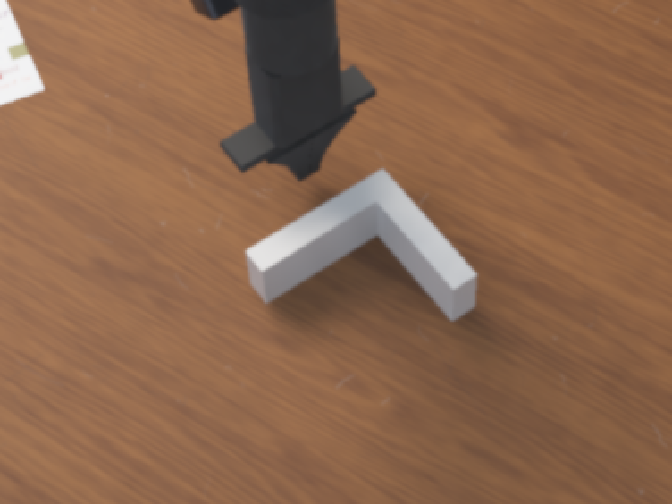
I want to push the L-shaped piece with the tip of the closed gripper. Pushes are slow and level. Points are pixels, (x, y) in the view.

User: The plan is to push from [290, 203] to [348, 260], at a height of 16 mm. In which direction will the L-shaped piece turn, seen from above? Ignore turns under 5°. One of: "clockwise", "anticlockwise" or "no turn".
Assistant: anticlockwise
